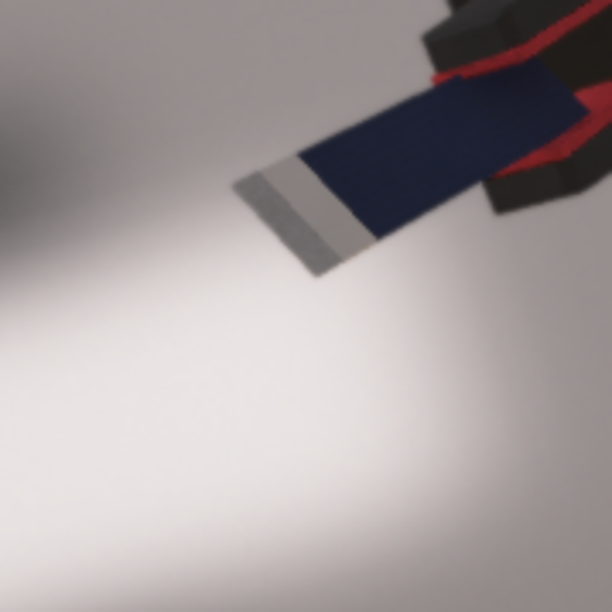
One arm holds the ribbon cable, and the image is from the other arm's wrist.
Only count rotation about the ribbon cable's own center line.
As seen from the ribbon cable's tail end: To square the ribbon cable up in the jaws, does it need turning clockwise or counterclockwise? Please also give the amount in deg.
counterclockwise, 30°
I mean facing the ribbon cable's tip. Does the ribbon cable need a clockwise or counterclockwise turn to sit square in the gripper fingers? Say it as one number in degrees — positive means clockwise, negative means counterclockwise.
30
